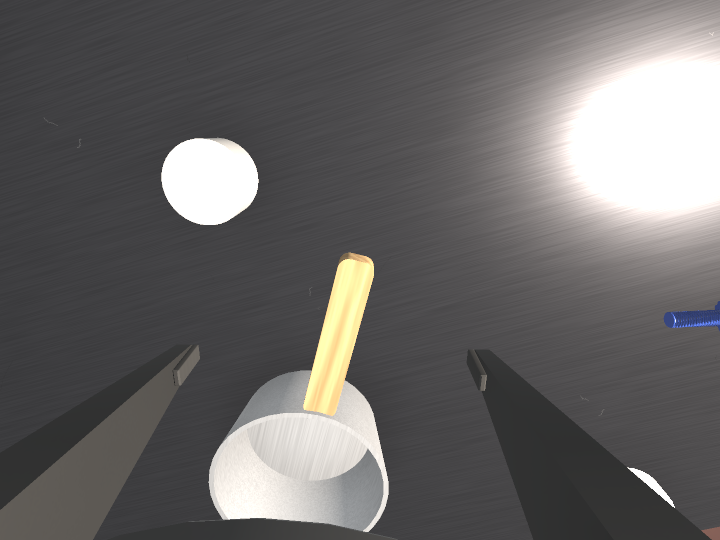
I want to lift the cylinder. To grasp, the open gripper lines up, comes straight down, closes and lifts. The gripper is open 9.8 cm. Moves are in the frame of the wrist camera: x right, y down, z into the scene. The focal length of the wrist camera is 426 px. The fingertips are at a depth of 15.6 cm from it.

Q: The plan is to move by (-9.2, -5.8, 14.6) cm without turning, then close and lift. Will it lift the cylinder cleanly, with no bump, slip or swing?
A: No.

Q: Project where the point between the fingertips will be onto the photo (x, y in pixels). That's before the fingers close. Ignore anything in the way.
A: (216, 231)

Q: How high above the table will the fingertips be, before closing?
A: 0.5 cm
